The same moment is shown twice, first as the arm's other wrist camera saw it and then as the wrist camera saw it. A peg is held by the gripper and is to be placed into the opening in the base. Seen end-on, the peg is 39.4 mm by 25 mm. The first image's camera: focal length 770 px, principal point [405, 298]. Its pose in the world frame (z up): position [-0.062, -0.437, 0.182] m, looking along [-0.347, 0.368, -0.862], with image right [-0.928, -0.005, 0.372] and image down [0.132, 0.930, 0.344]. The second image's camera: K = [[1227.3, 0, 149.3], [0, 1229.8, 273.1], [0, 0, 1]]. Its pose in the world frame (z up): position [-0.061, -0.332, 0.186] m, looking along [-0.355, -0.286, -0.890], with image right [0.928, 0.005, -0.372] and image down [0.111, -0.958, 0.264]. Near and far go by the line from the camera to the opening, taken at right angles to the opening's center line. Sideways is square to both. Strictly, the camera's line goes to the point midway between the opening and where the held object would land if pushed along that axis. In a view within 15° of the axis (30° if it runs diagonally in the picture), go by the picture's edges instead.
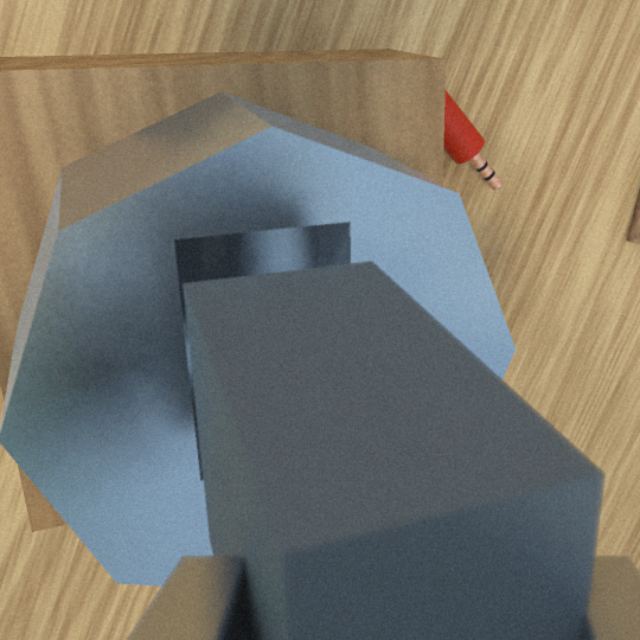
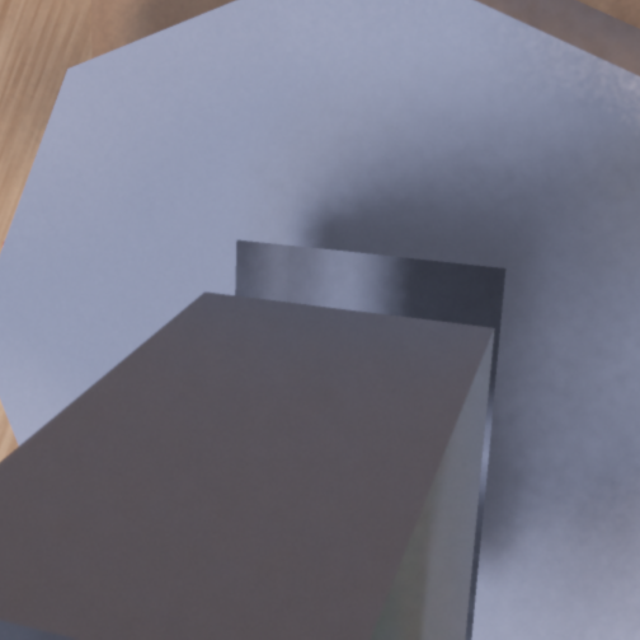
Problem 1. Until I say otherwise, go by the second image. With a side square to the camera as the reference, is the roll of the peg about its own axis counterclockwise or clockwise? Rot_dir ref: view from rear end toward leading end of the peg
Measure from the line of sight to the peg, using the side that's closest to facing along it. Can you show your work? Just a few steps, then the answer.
Across its leading end, its midline runs from [200, 494] to [473, 545]
Square to the camera, that would run from [210, 449] to [458, 591]
So it's rolled about 22° counterclockwise
Answer: Counterclockwise
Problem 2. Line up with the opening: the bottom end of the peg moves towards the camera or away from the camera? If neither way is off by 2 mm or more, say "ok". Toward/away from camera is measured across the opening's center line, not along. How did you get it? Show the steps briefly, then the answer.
The second image: leading end at [331, 518], opening at [354, 446]
The first image: leading end at [288, 404], opening at [273, 354]
Let g be the gap along the axis, d the offset away from the second image's camera, and s the offset to the right in the second image
s ≈ 1.4 mm
In the second image it looks 6.6 mm out along the axis: 0.45 g + 0.89 d - 0.01 s = 6.6
In the first image it looks 7.2 mm out along the axis: 0.46 g - 0.62 d - 0.63 s = 7.2
Solving: g = 16.4 mm, d = -0.9 mm
Answer: ok
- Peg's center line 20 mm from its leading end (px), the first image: [329, 484]
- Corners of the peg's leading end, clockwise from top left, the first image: [182, 283], [372, 261], [373, 502], [209, 540]
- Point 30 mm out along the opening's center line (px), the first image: [327, 451]
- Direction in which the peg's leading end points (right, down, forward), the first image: [-0.37, -0.35, 0.86]
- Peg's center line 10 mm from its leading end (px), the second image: [302, 572]
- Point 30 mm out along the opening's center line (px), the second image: [271, 592]
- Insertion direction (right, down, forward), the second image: [0.37, -0.26, 0.89]
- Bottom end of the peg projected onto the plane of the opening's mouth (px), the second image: [370, 447]
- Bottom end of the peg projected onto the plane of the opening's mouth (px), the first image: [263, 356]
